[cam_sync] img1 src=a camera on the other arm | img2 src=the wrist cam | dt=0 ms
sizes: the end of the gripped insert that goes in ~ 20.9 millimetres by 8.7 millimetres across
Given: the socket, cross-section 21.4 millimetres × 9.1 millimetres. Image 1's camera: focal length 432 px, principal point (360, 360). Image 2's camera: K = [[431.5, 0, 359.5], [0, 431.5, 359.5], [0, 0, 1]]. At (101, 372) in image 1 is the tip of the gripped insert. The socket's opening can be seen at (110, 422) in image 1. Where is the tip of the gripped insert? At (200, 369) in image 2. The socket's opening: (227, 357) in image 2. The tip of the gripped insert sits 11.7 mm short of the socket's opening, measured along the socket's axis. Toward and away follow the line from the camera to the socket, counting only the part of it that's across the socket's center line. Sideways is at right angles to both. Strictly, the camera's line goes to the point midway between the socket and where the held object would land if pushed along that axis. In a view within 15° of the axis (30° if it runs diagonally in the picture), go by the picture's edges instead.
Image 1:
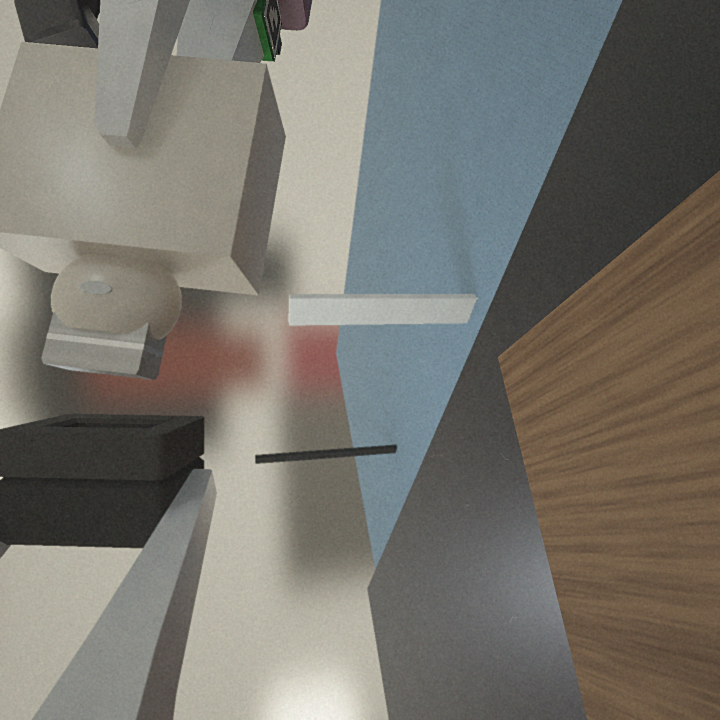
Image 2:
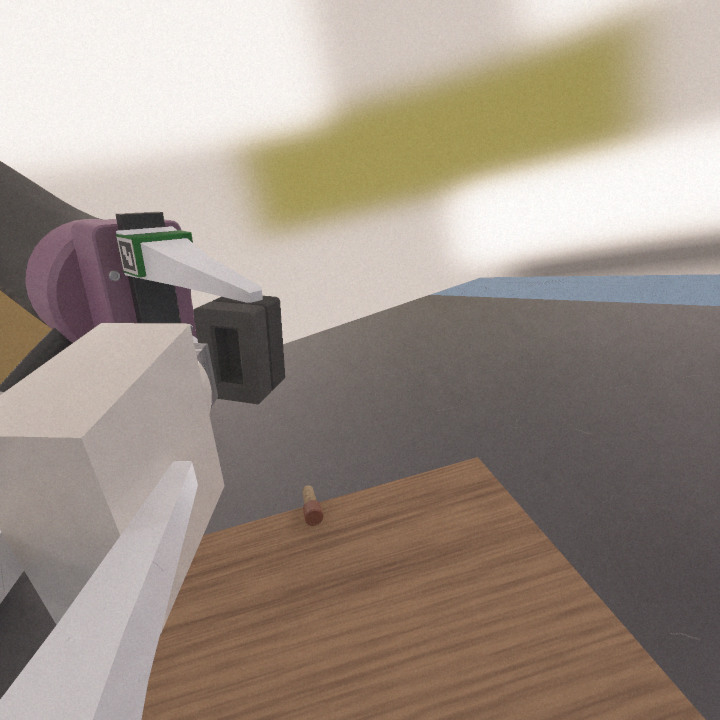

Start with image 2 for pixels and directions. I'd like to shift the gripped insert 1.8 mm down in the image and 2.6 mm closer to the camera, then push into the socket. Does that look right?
Not yet. Swing the gripped insert's rear end 12° up in the image and 7° farther from the camera, pivoting on its leading end. Then make that move, and slide it straight in.
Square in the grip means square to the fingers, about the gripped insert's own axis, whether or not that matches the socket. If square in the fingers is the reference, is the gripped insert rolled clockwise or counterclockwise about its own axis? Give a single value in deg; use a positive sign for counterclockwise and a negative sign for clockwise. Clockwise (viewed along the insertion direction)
0
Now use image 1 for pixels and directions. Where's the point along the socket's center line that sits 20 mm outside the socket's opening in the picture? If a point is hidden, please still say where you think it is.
(109, 334)
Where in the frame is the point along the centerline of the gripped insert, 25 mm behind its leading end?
(126, 265)
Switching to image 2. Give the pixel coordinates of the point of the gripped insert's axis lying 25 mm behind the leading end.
(169, 413)
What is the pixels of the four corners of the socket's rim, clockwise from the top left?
(212, 328), (236, 330), (242, 385), (219, 382)
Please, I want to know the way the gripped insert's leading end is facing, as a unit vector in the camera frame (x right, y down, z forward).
[0.04, -0.48, 0.88]
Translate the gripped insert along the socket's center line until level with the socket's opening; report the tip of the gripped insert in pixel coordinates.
(219, 356)
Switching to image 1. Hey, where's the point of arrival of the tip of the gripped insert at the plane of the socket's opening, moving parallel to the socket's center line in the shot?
(101, 425)
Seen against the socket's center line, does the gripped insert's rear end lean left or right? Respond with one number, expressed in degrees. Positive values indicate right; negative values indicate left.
12
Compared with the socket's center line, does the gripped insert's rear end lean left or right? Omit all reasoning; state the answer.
right
